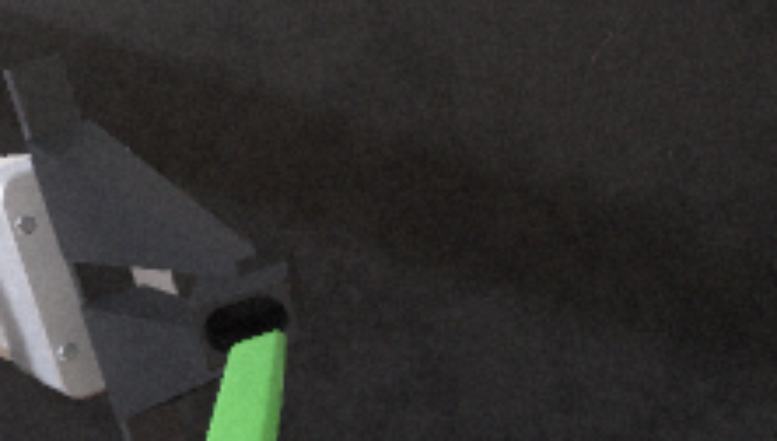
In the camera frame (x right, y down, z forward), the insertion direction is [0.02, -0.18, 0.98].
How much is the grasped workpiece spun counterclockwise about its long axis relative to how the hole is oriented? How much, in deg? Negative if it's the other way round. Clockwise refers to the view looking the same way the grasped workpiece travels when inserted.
2
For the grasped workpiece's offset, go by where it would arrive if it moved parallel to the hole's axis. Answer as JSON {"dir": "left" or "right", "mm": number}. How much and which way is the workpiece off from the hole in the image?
{"dir": "right", "mm": 2.7}
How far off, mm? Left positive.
-2.7 mm
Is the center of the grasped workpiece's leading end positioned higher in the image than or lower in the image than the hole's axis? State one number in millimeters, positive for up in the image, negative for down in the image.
0.3
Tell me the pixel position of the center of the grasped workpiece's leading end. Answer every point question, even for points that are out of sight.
(259, 342)
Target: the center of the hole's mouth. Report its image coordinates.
(246, 325)
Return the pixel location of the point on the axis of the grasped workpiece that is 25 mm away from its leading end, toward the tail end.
(253, 378)
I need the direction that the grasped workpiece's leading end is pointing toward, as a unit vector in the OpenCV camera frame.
[0.04, -0.19, 0.98]
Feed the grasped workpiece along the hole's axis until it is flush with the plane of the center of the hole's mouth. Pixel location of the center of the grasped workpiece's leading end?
(262, 323)
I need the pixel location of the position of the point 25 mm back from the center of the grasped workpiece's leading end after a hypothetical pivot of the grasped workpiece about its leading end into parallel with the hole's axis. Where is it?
(256, 377)
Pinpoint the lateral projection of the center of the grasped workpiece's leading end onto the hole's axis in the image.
(243, 344)
